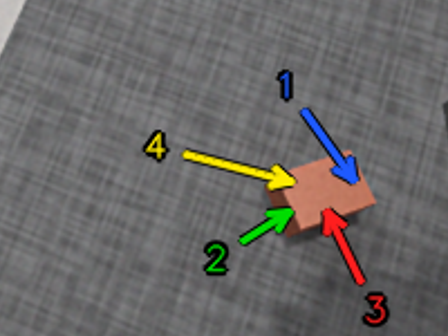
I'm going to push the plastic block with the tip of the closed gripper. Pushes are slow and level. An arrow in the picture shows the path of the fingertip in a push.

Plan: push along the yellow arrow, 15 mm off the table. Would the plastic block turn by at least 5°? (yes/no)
no
